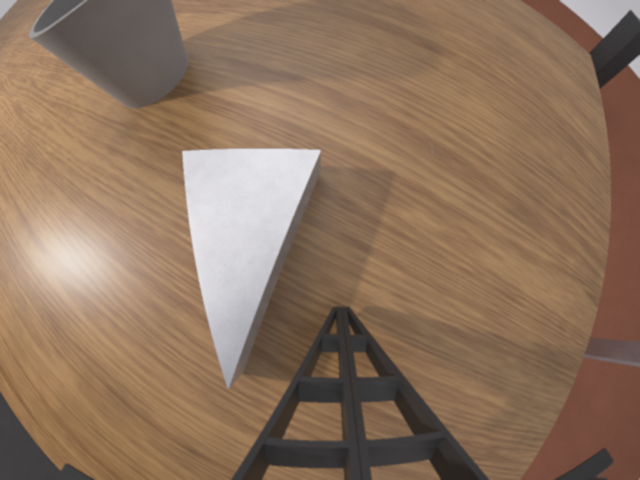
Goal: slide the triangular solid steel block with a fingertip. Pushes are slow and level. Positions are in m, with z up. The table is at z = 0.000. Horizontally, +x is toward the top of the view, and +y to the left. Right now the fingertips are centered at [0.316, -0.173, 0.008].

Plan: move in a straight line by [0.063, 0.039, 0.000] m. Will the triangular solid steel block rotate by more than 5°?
Yes

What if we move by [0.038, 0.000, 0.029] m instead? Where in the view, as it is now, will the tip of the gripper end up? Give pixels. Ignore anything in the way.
[346, 203]

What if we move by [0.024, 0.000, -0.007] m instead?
[339, 257]
